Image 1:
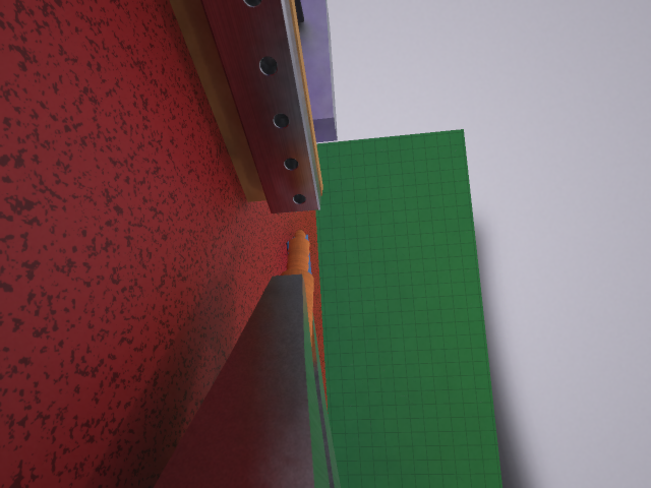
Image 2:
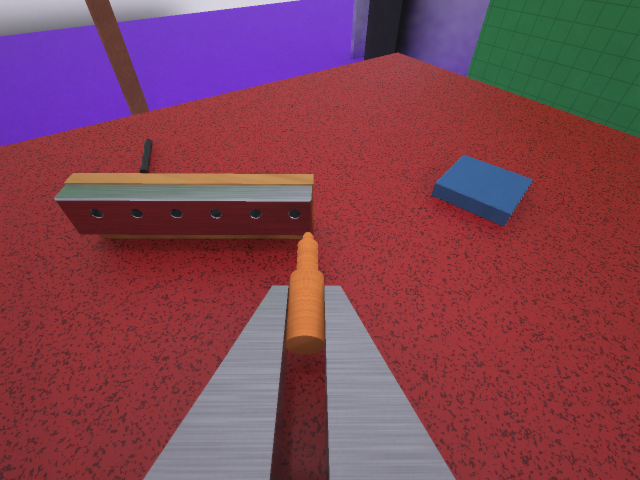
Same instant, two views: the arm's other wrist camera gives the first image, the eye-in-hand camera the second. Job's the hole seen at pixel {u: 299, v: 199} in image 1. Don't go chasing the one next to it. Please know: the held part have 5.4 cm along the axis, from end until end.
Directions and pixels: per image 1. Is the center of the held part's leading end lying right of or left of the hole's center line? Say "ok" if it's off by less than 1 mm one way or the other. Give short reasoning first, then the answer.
Tip at (300, 231), hole at (299, 199)
Gap along the axis ≈ 13.9 mm
Pushed straight in, it lands at (301, 210)
Its miss has a component of 3.3 px right
Scale that way ≈ 2.19 px/mm
Offset = 3.3 / 2.19 = 1.5 mm
=> Right

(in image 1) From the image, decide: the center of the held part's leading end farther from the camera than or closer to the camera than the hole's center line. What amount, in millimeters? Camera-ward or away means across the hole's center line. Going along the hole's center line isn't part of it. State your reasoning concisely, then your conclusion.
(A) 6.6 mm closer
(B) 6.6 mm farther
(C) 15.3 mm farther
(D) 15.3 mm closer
Image 1: tip at (300, 231), hole at (299, 199)
Image 2: tip at (308, 234), hole at (294, 214)
Let g be the gap along the axis, d the offset away from image 1's camera, and s the offset to the right in image 1
s ≈ 1.5 mm
In image 1 it looks 14.1 mm out along the axis: 0.66 g + 0.75 d - 0.01 s = 14.1
In image 2 it looks 6.7 mm across the axis (right is positive): 0.99 d + 0.13 s = 6.7
Solving: g = 13.9 mm, d = 6.6 mm
=> B
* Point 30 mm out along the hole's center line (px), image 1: (295, 250)
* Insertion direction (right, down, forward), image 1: [0.01, -0.75, 0.66]
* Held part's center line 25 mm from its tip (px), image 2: (307, 278)
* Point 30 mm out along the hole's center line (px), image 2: (291, 261)
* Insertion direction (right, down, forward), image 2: [-0.01, -0.71, 0.70]
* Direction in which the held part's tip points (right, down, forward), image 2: [-0.01, -0.71, 0.70]
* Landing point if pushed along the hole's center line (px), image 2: (308, 214)

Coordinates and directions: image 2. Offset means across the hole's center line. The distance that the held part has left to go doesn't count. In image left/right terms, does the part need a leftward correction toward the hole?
Yes

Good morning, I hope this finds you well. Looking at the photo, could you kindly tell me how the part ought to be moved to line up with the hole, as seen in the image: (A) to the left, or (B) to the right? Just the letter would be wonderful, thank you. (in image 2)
A
